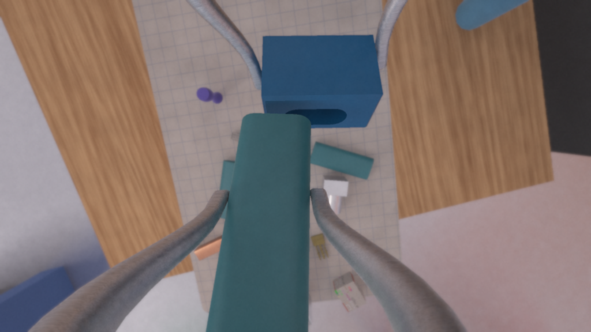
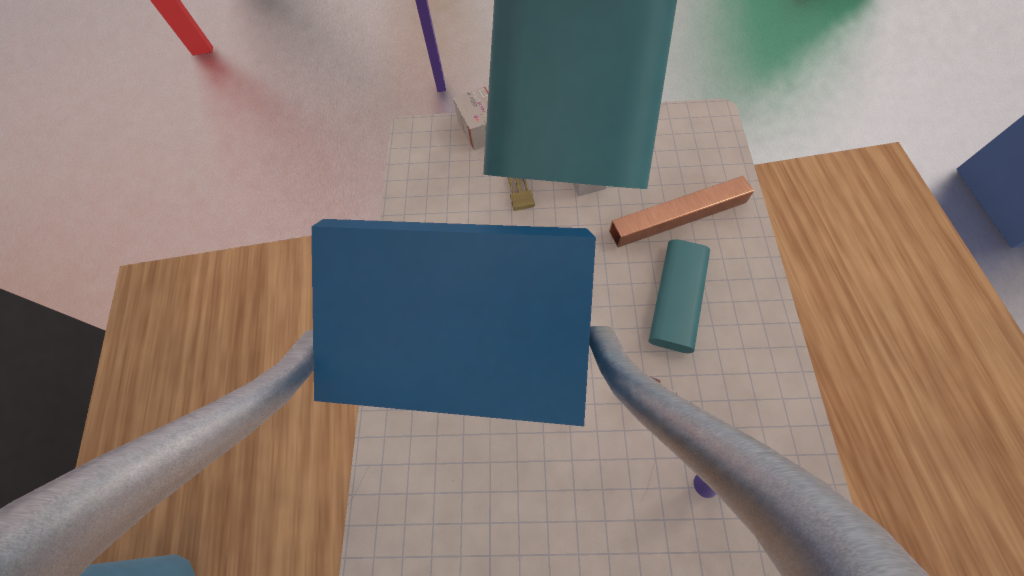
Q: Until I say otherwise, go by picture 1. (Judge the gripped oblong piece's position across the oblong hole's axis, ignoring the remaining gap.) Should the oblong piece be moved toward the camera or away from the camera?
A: away from the camera
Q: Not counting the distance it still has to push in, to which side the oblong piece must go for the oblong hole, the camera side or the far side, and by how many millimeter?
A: To the far side, 11.5 mm.
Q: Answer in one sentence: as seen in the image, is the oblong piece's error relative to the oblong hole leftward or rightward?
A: Its error is leftward.
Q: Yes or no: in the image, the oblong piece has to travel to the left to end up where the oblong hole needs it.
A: No
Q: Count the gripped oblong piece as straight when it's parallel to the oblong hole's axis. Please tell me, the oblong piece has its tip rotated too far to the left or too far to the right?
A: Too far to the right.
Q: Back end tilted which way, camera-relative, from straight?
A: Toward the camera.
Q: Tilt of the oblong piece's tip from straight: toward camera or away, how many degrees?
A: Away, 8°
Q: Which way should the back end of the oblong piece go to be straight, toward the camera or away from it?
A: Away from the camera, by 8°.
